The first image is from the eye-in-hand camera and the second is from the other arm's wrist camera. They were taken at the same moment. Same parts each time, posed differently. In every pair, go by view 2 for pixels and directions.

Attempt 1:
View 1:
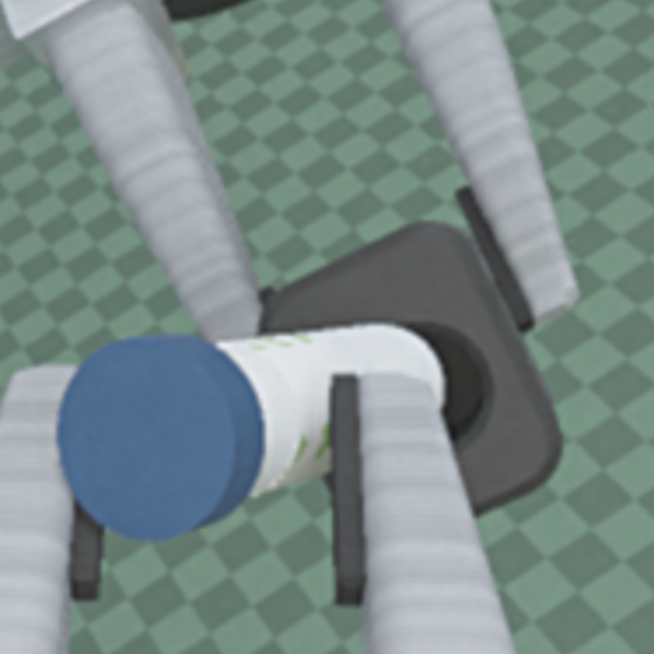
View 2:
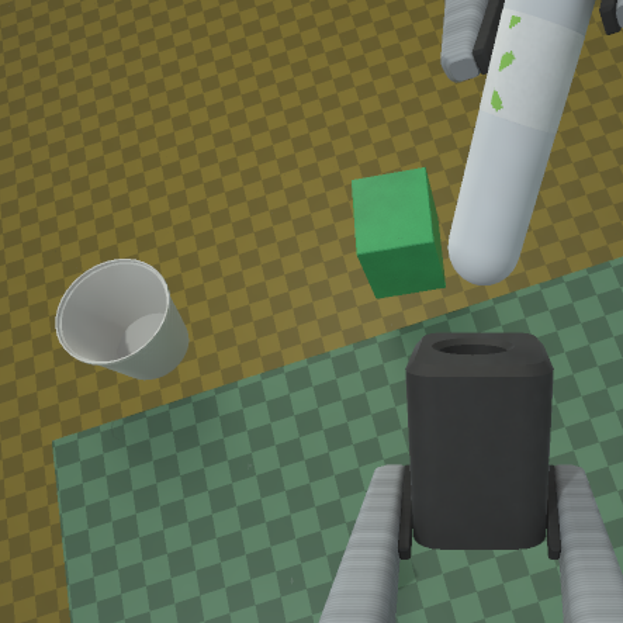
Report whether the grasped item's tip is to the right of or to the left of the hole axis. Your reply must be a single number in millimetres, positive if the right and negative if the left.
0.5

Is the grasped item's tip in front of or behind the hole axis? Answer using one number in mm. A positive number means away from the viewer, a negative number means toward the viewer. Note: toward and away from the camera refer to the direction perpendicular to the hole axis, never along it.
-2.5

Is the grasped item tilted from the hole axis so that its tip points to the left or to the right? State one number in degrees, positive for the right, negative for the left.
-15.4

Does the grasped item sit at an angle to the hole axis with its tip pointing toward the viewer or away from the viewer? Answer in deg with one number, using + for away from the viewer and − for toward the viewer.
8.4

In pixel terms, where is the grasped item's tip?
[475, 282]

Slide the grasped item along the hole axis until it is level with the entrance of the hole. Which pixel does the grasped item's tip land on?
[475, 348]

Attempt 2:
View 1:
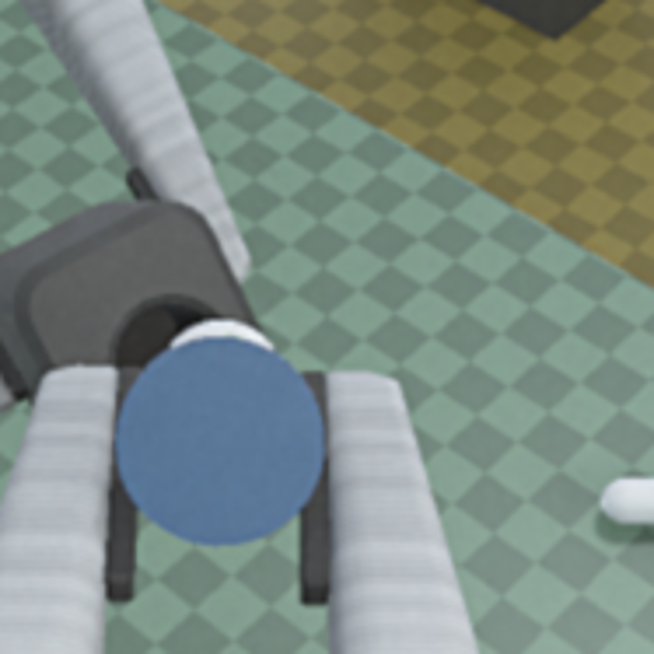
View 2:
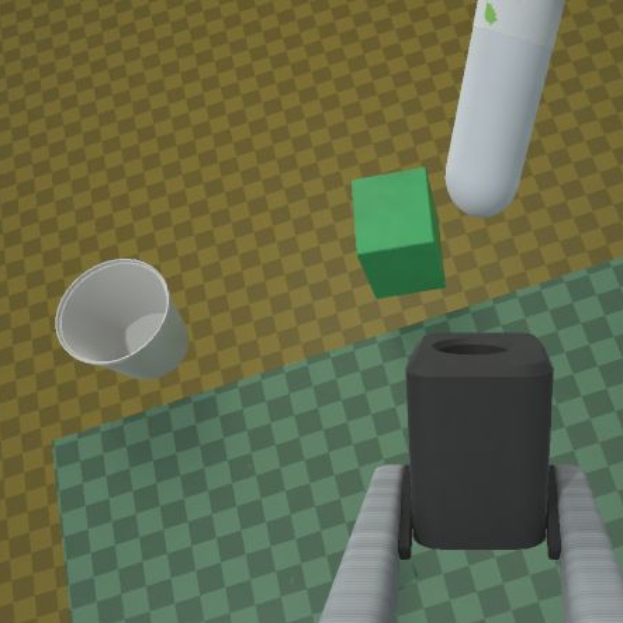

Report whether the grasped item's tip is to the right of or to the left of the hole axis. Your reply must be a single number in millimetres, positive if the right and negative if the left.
0.3

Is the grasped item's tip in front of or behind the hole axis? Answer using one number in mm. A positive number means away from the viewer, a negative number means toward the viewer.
-0.3

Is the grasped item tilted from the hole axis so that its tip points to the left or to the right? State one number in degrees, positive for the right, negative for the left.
-13.7

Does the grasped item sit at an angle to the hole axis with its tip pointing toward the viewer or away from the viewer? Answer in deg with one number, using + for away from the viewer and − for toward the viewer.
8.1

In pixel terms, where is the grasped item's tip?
[473, 215]

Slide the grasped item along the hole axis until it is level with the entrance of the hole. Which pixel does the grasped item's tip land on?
[474, 346]

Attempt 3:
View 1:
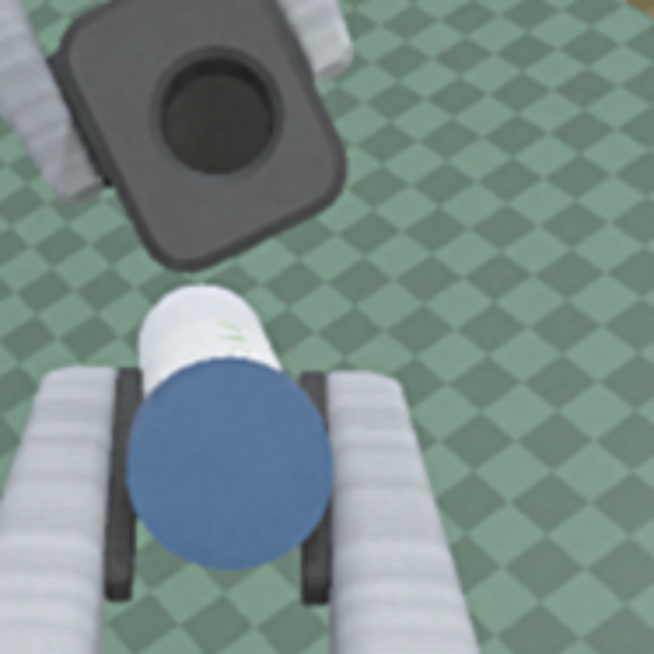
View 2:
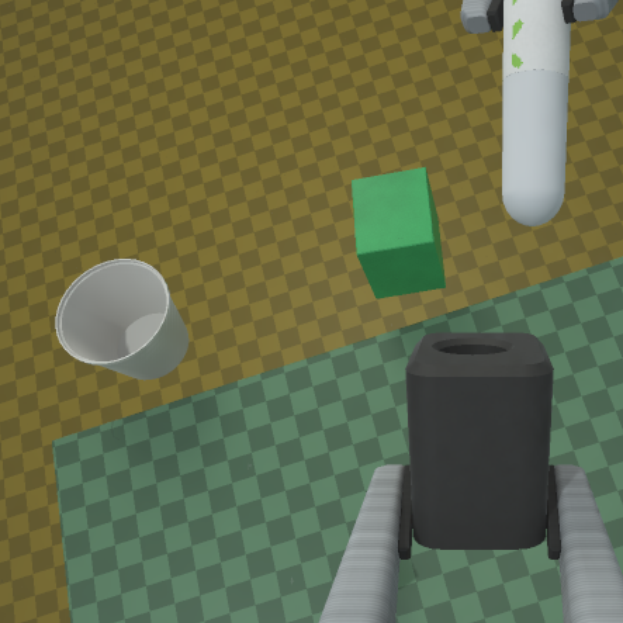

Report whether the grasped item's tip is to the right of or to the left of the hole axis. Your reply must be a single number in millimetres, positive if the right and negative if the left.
11.8

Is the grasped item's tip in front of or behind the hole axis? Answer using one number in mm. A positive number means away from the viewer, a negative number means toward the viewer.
21.9

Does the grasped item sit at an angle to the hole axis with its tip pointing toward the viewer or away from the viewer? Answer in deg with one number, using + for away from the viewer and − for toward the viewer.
-7.8

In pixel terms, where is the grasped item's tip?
[532, 225]

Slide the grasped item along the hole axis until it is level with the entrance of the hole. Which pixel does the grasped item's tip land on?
[529, 326]

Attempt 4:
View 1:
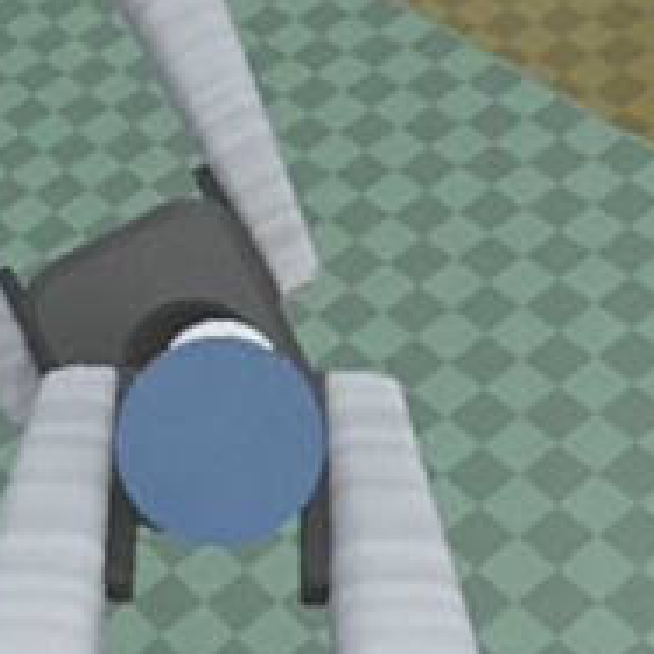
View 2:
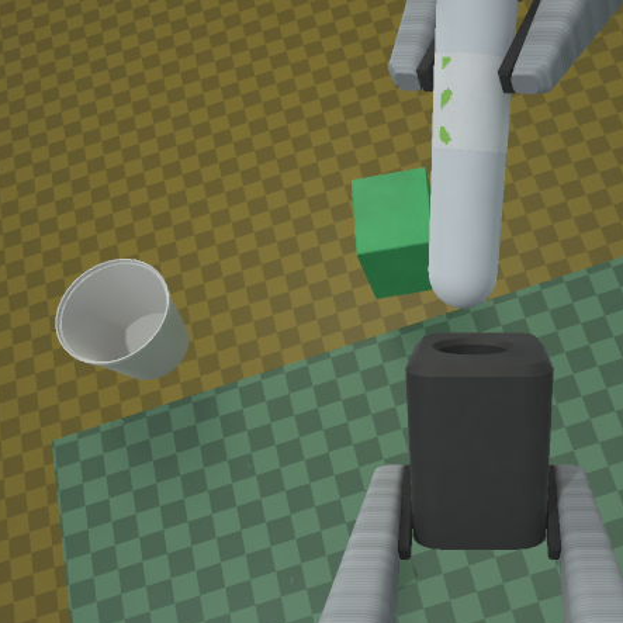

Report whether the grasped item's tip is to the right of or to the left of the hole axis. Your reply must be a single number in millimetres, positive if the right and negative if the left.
-2.2

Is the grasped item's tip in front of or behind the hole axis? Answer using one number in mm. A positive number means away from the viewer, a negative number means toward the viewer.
1.5

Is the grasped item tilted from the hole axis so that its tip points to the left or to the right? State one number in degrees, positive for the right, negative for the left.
-3.8

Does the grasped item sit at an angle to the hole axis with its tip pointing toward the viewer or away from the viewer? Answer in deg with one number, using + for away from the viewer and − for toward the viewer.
2.2

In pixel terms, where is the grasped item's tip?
[461, 307]

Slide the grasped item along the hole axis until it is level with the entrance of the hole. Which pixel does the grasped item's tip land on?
[461, 344]

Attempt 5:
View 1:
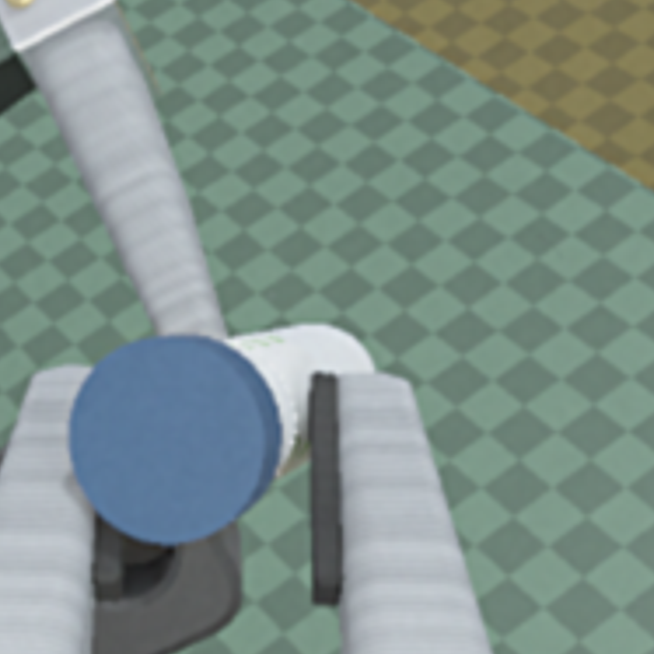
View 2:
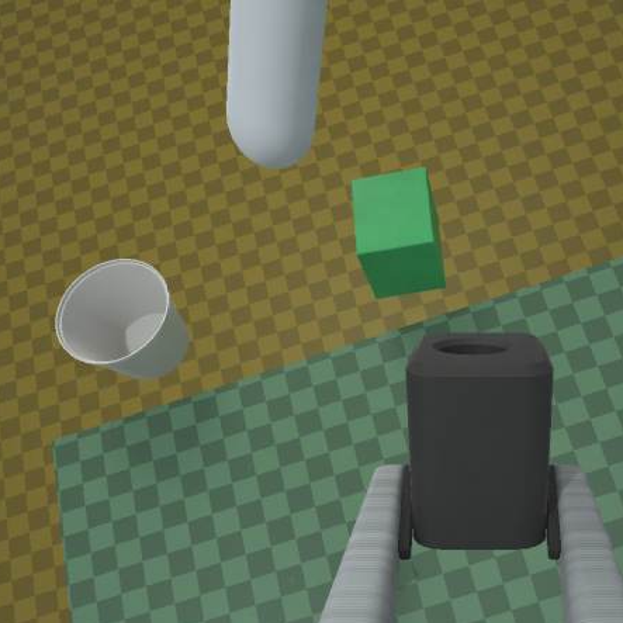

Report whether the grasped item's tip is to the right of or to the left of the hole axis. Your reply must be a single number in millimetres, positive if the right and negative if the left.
-34.2

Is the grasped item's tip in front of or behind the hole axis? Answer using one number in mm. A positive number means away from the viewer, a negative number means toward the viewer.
-6.2

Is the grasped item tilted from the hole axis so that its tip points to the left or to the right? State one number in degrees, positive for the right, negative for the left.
-13.1

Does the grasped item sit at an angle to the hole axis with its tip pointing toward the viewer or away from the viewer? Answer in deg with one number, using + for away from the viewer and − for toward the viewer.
10.3

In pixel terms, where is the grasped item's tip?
[268, 166]

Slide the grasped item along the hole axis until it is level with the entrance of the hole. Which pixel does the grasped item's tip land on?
[291, 358]

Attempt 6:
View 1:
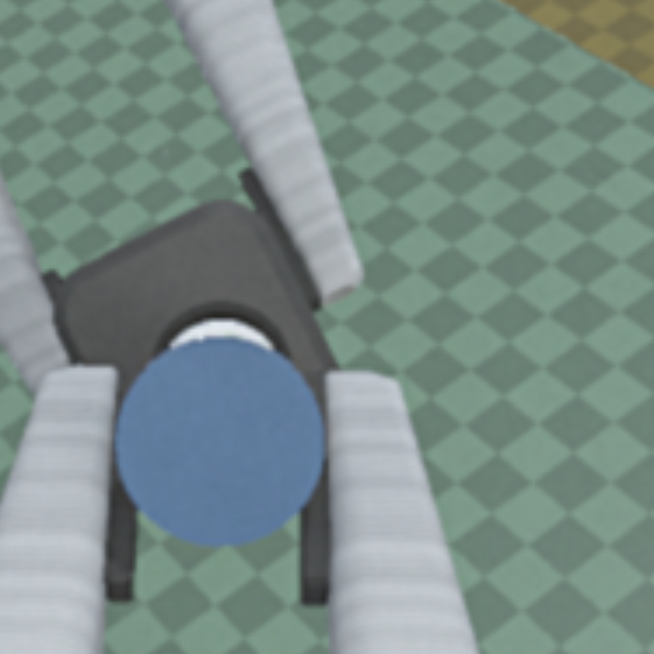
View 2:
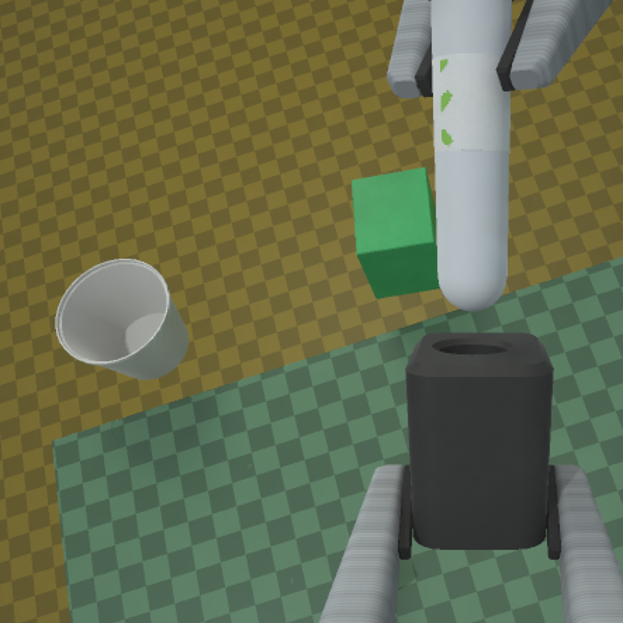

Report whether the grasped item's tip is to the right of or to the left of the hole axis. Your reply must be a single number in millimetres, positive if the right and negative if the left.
0.0

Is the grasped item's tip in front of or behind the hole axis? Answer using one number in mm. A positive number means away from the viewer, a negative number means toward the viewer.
0.0

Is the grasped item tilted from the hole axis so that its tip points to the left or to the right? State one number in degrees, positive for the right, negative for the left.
0.0

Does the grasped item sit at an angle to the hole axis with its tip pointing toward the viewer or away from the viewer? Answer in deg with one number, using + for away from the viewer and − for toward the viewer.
0.0

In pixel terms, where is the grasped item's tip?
[472, 310]

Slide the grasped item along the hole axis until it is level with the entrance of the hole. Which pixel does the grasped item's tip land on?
[472, 345]
